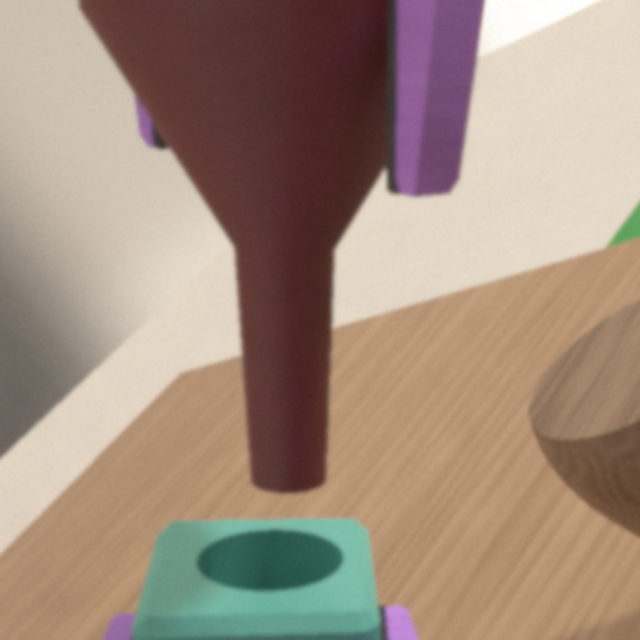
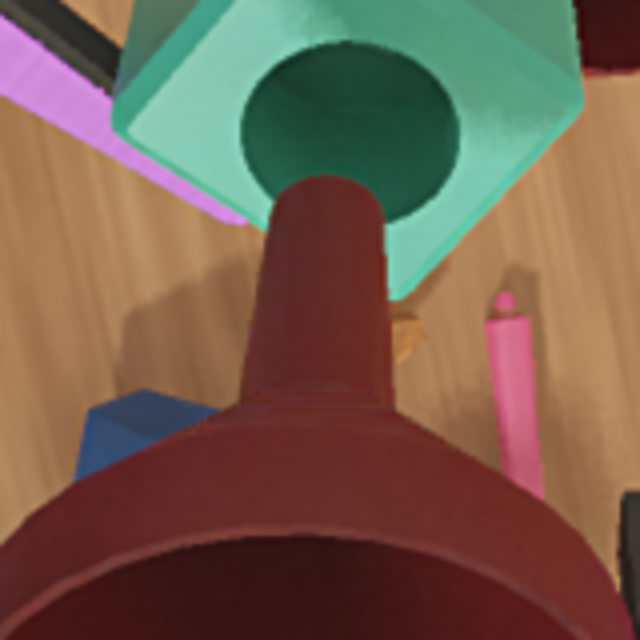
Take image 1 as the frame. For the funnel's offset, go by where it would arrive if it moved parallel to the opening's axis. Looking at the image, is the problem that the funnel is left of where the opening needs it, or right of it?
It's right of it.
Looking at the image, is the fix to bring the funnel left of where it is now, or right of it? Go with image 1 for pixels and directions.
The fix is to bring it left.
